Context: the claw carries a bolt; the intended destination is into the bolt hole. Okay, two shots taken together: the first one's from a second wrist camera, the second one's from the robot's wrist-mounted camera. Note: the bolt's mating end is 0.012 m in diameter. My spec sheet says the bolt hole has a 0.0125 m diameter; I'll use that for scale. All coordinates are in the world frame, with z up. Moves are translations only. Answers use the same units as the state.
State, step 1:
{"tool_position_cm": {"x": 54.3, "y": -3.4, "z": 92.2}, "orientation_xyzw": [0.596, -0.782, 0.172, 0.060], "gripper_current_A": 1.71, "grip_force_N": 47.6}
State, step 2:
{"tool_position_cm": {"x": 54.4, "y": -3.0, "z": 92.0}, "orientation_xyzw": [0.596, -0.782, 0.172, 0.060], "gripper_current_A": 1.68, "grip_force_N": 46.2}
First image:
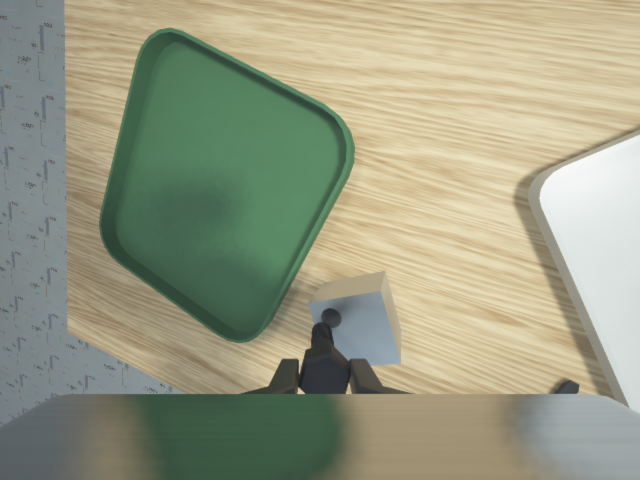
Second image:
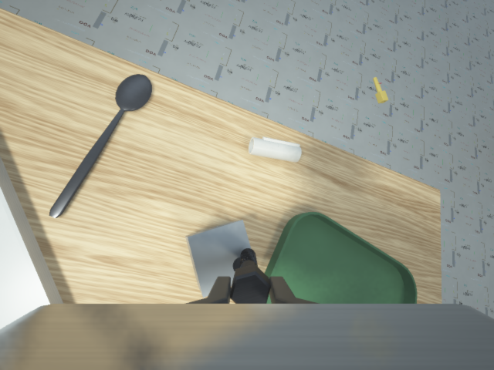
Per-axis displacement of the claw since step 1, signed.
{"x": 0.1, "y": 0.4, "z": -0.2}
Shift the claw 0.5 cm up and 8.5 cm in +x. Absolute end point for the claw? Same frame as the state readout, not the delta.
{"x": 62.9, "y": -3.0, "z": 92.5}
